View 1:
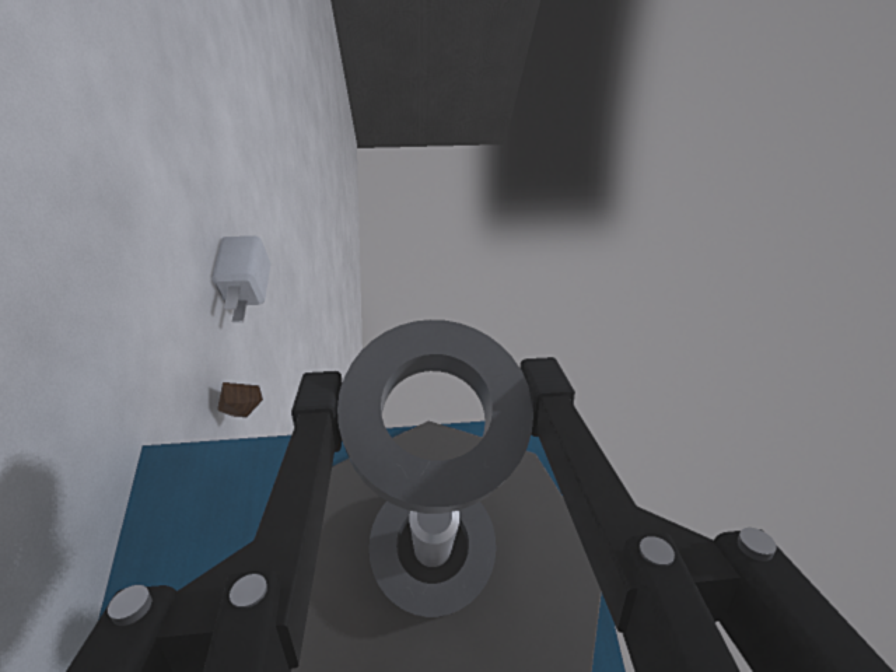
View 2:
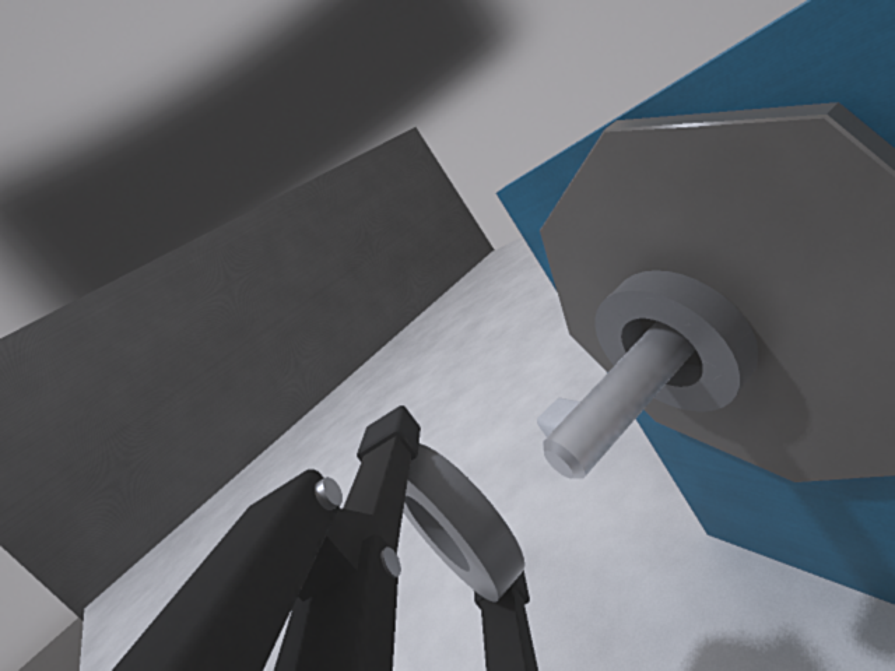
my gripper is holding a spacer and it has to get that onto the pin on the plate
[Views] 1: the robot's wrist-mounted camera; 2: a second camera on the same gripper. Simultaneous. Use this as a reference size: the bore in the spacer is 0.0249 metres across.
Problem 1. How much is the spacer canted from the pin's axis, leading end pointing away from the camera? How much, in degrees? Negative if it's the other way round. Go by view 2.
5
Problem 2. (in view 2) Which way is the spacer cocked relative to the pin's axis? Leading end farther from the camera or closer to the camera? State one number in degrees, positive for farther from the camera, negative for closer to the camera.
5
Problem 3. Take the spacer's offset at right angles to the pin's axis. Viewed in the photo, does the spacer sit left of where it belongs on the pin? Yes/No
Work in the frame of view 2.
Yes
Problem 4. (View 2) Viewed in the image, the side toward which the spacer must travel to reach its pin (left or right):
Right
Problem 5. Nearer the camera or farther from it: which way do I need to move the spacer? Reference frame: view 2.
Nearer the camera.
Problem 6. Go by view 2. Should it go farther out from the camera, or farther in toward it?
Farther in toward the camera, 15 mm.
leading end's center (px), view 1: (433, 418)
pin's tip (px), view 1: (434, 515)
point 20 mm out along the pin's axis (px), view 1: (435, 497)
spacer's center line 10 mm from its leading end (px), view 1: (437, 404)
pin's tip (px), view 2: (558, 464)
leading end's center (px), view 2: (462, 505)
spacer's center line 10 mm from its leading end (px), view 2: (435, 532)
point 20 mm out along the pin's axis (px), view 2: (505, 522)
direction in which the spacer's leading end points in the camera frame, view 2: [0.71, -0.55, 0.43]
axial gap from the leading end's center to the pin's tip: 22 mm
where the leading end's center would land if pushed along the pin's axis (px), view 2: (517, 449)
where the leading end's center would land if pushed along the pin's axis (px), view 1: (433, 448)
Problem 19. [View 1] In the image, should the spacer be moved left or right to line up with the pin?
Right
